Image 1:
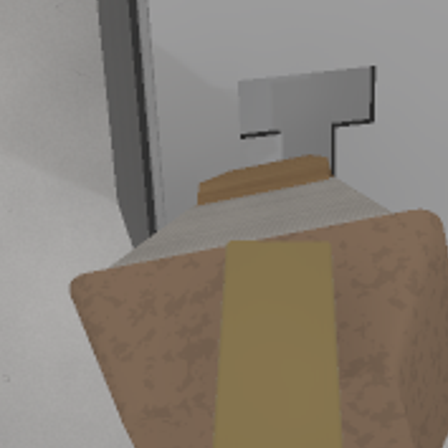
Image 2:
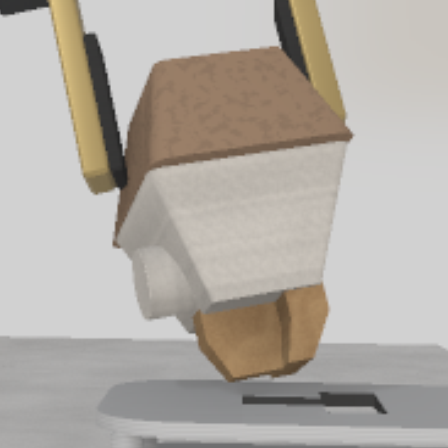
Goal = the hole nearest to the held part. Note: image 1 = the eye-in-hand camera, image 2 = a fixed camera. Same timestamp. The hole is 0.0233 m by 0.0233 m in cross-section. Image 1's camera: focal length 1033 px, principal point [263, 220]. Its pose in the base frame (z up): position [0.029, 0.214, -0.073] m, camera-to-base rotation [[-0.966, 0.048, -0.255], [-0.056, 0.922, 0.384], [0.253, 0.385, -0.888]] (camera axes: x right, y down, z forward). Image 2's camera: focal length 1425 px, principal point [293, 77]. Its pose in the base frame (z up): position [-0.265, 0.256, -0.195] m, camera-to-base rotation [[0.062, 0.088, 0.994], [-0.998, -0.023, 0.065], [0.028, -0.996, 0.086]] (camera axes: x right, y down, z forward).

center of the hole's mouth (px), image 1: [308, 141]
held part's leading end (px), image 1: [278, 194]
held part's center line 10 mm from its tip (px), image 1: [278, 233]
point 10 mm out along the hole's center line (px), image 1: [327, 161]
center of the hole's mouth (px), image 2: [311, 401]
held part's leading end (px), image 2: [268, 373]
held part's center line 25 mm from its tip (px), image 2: [236, 236]
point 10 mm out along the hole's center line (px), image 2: [313, 341]
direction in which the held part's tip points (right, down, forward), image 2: [0.23, 0.91, -0.34]
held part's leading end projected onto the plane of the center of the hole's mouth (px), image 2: [267, 395]
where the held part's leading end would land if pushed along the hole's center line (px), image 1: [273, 186]
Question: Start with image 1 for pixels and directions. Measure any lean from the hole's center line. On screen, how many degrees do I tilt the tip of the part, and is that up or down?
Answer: 15.2°, down
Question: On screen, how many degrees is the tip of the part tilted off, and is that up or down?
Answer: 15.2°, up
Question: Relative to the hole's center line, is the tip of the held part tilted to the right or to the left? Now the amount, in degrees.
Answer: 15.0° right
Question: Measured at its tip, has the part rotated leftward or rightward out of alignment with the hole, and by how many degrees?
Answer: Rightward, 15.0°
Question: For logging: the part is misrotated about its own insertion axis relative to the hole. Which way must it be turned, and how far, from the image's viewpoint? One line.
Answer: clockwise 14.5 degrees
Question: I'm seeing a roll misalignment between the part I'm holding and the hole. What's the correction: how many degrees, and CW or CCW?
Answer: 14.5° CW
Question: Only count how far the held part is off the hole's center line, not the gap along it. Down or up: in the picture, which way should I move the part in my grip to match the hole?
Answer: up
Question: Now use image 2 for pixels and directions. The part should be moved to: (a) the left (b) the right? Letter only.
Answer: b
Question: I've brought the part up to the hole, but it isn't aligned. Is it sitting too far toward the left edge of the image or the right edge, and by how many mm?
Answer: The left edge, 7.5 mm
